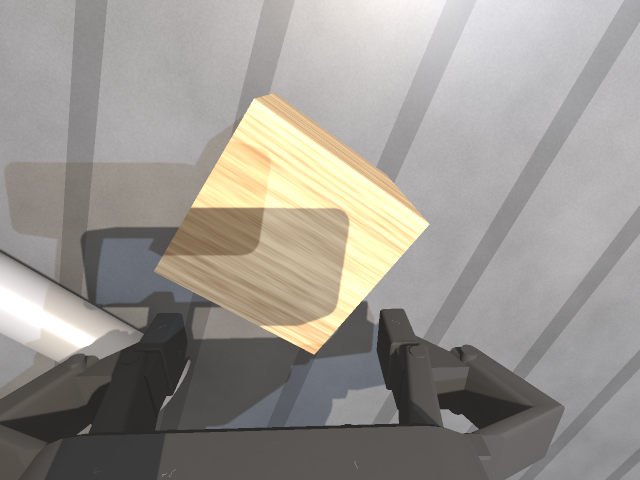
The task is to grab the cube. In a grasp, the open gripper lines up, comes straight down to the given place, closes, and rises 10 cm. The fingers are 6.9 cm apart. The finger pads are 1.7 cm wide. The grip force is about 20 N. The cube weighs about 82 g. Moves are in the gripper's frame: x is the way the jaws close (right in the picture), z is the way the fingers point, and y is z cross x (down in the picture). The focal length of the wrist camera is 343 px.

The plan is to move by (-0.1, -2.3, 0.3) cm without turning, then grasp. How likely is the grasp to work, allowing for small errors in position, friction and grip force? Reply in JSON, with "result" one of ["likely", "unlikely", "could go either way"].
{"result": "unlikely"}

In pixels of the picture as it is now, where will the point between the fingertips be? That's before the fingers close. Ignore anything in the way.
(277, 274)

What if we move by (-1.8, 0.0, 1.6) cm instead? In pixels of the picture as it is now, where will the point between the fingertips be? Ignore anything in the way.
(240, 306)

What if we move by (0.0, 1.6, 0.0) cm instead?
(284, 365)

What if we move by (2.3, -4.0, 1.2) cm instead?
(348, 215)
